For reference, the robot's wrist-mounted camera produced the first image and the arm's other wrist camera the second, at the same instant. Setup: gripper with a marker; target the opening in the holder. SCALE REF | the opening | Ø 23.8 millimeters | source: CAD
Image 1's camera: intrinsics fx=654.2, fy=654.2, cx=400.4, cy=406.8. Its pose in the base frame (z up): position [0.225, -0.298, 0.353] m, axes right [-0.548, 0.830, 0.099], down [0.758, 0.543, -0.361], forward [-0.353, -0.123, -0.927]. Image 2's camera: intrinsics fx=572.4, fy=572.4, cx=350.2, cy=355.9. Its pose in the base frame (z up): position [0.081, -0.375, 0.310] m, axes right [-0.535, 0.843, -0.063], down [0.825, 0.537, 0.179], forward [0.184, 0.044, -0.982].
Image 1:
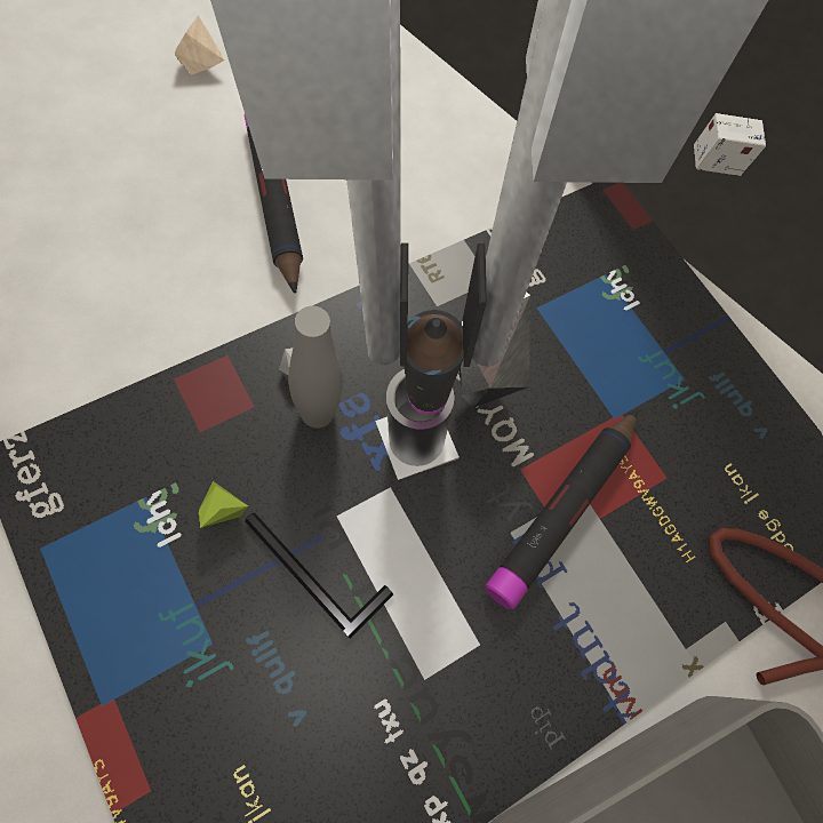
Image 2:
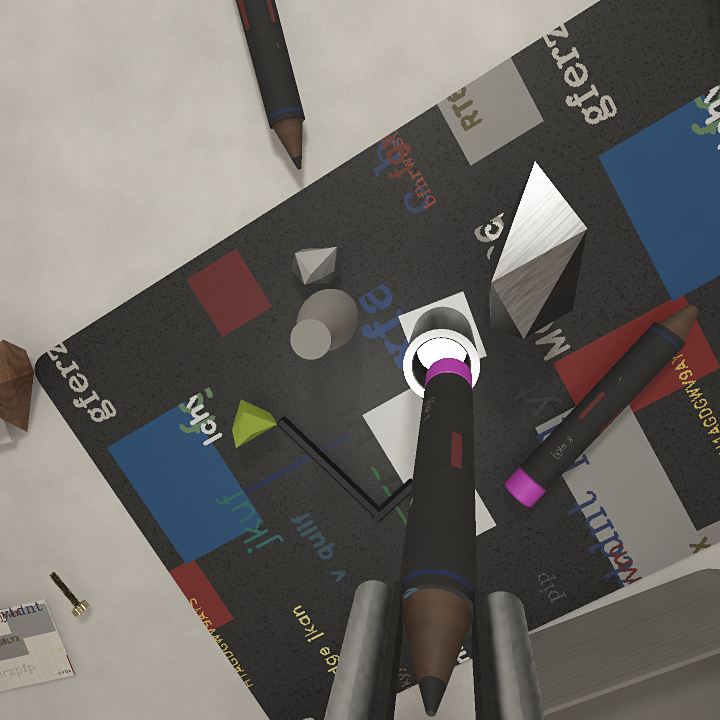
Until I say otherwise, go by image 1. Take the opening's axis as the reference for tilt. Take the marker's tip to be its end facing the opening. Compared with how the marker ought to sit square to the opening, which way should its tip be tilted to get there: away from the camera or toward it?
Toward it
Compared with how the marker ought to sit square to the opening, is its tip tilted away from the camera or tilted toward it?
Away from the camera
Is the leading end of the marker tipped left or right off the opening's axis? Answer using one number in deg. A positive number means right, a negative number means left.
0
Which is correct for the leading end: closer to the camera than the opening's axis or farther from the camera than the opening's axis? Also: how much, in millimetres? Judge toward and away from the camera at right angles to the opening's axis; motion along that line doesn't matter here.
2 mm closer
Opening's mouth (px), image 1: [420, 396]
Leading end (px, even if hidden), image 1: [428, 394]
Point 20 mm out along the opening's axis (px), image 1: [421, 381]
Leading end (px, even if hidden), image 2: [449, 376]
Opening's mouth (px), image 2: [441, 366]
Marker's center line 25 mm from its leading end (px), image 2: [447, 408]
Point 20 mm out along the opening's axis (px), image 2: [440, 378]
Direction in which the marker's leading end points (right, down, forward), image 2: [0.18, -0.43, 0.89]
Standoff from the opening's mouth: 9 mm
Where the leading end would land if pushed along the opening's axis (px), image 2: [449, 371]
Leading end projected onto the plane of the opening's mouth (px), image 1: [427, 401]
